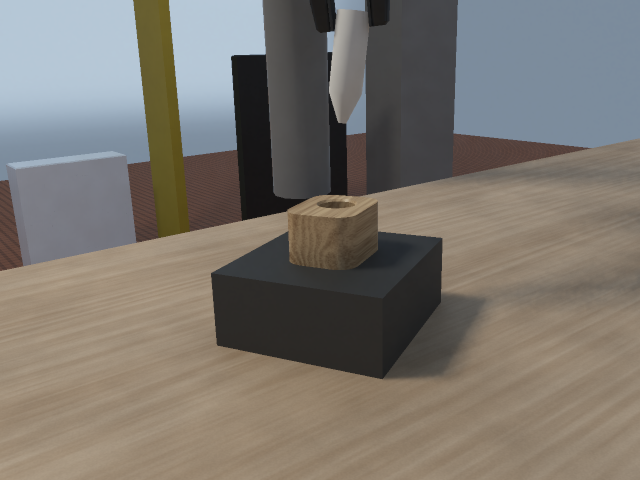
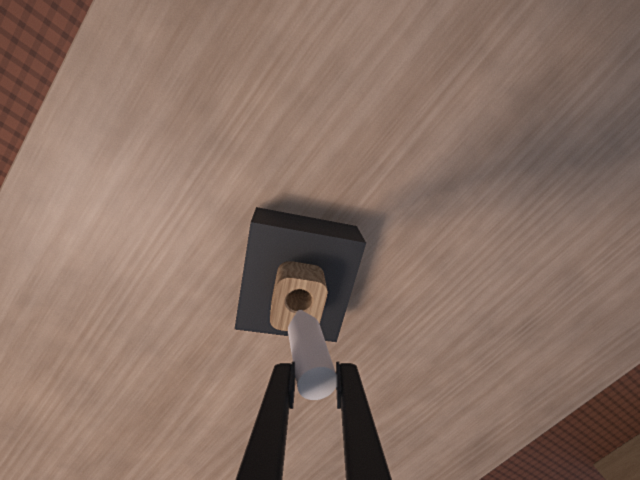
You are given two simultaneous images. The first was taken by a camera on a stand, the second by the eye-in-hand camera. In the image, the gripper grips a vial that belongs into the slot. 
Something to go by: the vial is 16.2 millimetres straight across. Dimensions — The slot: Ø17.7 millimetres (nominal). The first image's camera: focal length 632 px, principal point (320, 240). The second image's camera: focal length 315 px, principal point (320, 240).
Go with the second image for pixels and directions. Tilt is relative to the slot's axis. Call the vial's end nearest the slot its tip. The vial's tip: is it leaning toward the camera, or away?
away
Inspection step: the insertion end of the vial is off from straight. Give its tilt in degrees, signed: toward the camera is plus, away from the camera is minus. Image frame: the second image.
-3.3°
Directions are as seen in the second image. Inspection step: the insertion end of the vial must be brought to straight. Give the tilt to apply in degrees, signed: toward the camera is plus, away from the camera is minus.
3.3°
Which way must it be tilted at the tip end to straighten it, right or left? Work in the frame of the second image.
right
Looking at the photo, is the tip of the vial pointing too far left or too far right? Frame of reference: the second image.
It's pointing too far left.
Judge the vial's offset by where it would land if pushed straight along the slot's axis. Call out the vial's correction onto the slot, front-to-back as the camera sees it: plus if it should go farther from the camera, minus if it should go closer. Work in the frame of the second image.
+16.5 mm
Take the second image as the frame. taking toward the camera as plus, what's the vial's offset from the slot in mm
+16.5 mm
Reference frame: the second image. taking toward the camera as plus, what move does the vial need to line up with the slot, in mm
-16.5 mm
